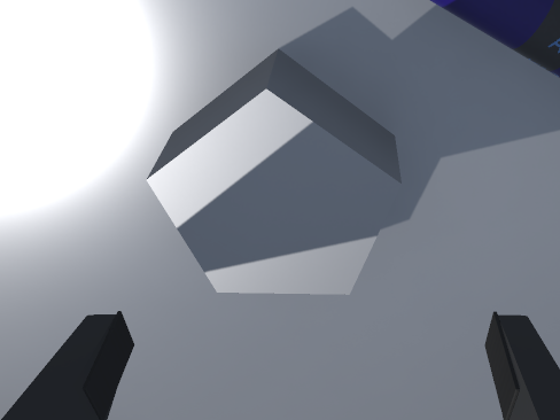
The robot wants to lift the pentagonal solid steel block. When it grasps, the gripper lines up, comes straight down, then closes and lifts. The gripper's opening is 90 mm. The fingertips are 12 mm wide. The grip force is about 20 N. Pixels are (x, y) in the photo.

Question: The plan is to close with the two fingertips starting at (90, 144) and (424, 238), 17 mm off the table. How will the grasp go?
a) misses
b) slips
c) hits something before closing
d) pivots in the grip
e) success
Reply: e
